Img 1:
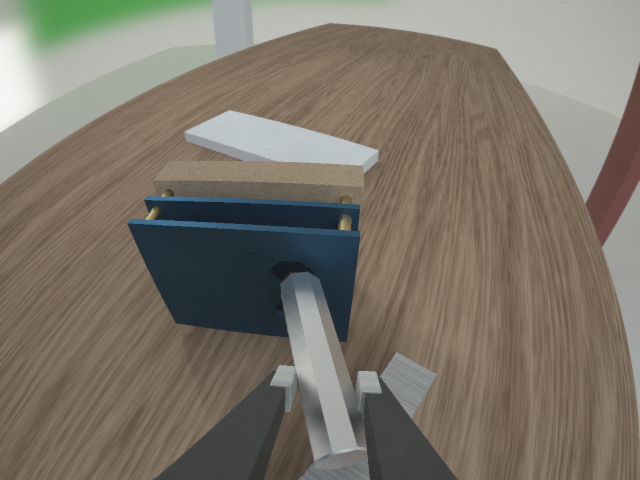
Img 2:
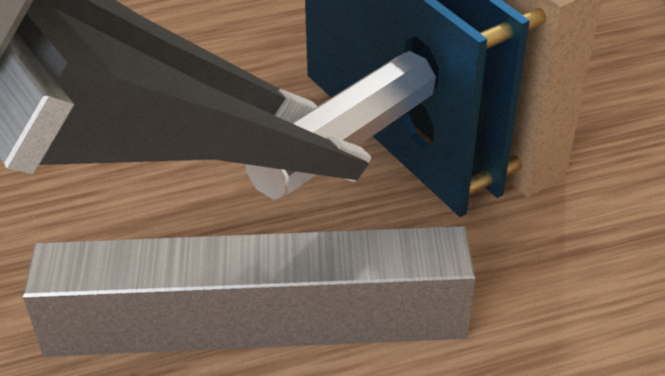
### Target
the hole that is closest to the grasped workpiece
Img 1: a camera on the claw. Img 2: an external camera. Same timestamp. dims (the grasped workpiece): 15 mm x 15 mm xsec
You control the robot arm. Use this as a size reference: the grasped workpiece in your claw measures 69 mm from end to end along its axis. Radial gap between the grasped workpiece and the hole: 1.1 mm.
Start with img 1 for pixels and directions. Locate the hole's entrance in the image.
[292, 276]
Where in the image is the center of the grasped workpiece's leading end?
[299, 286]
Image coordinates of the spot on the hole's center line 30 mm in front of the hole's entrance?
[279, 341]
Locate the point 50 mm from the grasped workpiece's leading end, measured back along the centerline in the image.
[328, 401]
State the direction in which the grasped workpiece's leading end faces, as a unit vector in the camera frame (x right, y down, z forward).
[-0.19, -0.58, 0.79]
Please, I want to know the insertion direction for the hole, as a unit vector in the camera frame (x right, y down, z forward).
[0.10, -0.68, 0.72]
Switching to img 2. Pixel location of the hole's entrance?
[421, 64]
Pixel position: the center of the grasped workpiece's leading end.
[415, 75]
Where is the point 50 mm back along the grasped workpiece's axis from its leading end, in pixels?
[310, 143]
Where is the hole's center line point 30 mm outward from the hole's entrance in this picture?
[341, 98]
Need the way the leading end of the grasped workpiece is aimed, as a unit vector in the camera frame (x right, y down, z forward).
[0.63, -0.45, 0.63]
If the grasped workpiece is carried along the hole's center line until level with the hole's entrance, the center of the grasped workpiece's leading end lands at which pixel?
[428, 69]
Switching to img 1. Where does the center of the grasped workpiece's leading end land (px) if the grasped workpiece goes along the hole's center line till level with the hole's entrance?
[301, 276]
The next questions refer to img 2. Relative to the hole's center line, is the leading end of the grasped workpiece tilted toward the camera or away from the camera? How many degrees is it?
away, 17°
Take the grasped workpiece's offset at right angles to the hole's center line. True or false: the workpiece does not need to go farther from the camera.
False
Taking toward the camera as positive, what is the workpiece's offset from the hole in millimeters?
3 mm
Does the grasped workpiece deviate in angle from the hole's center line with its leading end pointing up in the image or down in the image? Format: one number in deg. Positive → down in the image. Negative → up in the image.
-7
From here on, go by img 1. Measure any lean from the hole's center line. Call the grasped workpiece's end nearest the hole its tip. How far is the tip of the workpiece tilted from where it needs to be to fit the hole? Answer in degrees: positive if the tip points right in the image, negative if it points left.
-15°
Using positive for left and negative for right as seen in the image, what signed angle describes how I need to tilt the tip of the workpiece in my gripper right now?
-15°
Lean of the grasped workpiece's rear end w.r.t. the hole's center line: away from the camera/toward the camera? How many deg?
toward, 10°
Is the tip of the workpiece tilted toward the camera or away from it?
away
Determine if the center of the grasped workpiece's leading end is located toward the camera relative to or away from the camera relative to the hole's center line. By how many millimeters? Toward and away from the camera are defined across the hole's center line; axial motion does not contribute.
toward, 1 mm
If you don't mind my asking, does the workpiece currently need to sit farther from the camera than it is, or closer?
farther
